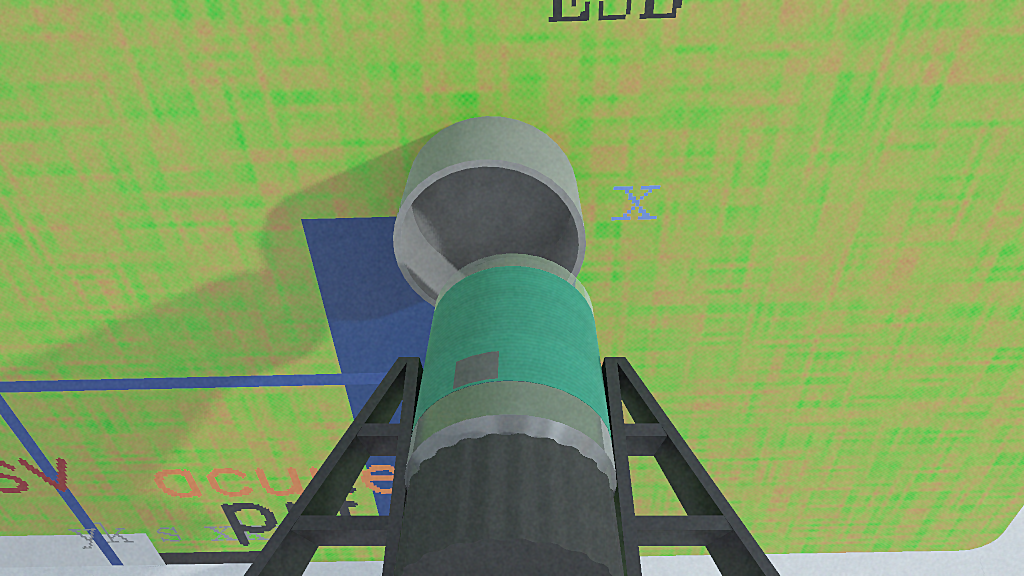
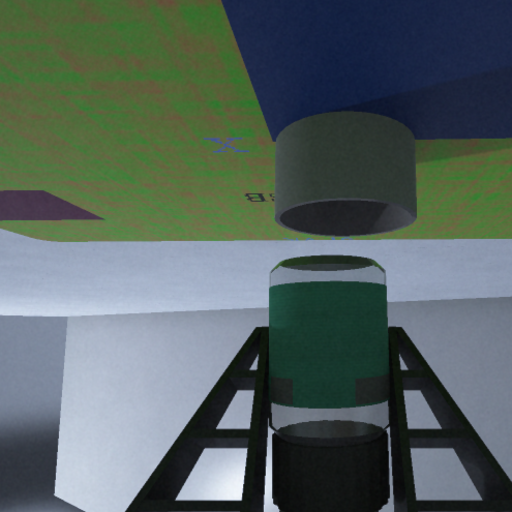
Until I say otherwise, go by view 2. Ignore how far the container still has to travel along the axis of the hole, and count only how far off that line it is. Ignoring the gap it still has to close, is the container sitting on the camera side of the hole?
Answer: Yes
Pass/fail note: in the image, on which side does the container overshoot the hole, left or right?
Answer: Left
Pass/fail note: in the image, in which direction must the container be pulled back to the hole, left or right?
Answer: Right
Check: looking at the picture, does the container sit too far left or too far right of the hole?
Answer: Too far left
